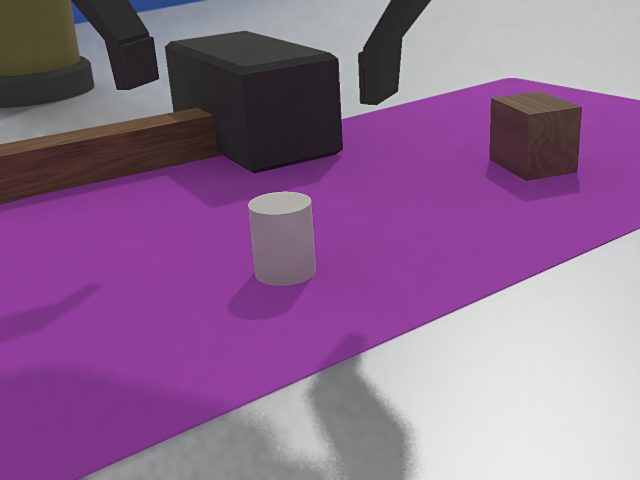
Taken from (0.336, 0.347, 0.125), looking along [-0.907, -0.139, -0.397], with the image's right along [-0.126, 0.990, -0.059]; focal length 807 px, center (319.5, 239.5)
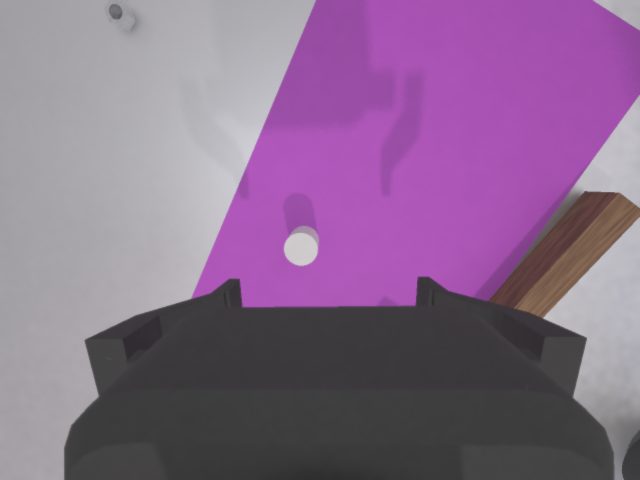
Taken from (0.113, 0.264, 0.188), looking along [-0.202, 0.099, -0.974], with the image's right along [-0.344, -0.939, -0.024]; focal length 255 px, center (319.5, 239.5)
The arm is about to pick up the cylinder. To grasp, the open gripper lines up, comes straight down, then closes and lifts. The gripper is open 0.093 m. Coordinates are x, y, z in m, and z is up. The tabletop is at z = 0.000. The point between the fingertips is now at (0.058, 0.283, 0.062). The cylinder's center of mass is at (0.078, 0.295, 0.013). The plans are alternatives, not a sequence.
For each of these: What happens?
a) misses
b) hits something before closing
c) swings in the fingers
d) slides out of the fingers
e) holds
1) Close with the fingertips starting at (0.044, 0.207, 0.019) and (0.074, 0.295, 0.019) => b
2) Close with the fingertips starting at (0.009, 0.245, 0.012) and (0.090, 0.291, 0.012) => b
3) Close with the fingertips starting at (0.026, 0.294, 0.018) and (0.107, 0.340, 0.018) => a
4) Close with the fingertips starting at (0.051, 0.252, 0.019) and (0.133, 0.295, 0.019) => a
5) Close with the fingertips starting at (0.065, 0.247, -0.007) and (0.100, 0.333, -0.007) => b
